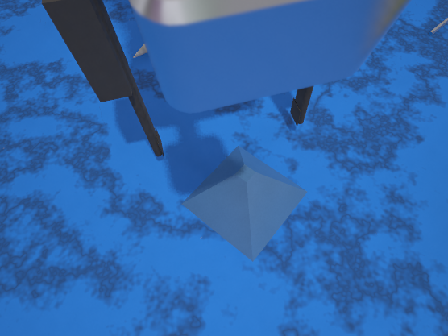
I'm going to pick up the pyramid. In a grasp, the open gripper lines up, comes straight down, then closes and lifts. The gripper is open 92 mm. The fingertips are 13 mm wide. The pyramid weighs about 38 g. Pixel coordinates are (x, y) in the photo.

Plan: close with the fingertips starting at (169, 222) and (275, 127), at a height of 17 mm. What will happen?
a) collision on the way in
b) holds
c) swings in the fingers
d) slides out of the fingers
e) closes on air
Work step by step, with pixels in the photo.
Way in: clear.
The fingers overlap it by 10 mm from their tips.
They meet a corner or a slope.
That's too steep for friction to hold.
Answer: d
